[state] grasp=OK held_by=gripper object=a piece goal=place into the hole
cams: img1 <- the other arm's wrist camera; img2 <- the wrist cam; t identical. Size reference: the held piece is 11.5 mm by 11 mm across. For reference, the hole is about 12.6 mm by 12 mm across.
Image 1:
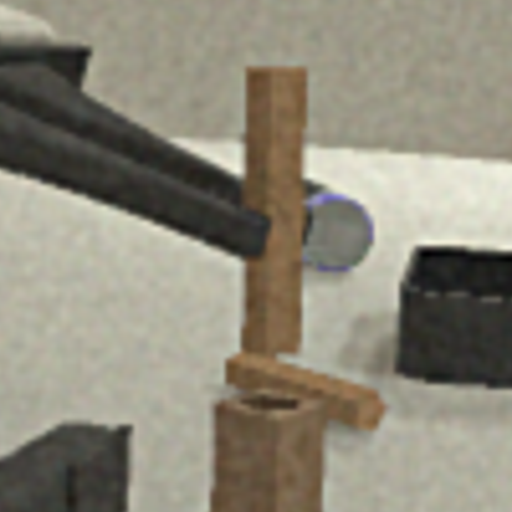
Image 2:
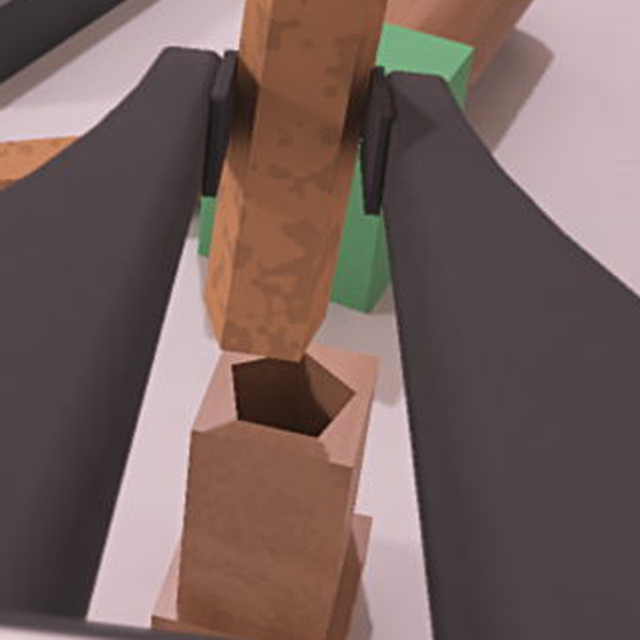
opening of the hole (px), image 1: [270, 403]
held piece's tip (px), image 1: [272, 350]
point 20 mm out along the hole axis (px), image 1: [274, 301]
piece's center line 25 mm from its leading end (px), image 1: [275, 222]
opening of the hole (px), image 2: [289, 392]
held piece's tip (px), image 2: [263, 321]
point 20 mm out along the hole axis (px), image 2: [310, 223]
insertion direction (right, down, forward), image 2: [-0.08, 0.86, 0.51]
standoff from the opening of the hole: 9.7 mm
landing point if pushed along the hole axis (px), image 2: [254, 400]
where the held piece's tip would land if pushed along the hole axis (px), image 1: [271, 398]
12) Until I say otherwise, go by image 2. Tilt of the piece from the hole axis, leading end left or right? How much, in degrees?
2° left
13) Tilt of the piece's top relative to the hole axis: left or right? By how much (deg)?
2° right
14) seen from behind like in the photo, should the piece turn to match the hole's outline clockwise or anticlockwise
clockwise
